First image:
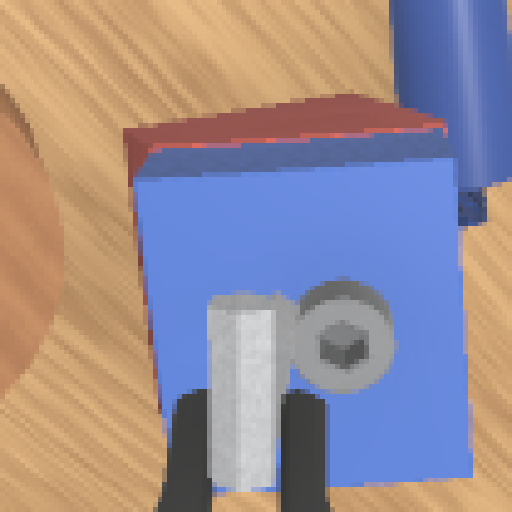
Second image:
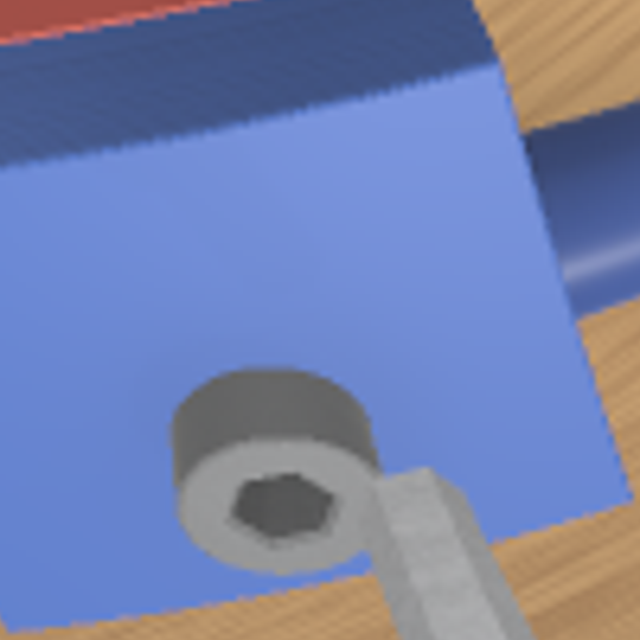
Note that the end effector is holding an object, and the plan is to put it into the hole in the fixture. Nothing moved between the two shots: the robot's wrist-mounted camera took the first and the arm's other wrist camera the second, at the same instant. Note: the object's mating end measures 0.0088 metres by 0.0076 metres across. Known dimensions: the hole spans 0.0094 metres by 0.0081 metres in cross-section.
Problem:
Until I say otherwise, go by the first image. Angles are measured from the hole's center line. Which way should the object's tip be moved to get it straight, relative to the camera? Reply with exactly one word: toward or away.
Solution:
toward
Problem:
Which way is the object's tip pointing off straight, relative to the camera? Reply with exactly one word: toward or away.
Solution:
away
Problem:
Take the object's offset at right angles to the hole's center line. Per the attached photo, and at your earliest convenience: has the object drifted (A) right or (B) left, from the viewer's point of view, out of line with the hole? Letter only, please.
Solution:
B
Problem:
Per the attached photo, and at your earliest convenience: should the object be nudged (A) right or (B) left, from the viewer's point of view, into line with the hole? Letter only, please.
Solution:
A
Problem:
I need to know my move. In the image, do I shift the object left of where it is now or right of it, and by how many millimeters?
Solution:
Right of it, 11.6 mm
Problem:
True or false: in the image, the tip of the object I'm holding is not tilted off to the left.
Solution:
True
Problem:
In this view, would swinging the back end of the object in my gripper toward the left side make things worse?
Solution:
Yes
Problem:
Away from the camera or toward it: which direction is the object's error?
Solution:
Toward the camera.
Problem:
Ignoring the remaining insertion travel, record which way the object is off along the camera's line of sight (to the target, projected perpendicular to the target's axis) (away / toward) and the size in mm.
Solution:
Toward, 10.2 mm
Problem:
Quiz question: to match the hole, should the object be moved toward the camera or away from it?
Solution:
Away from it
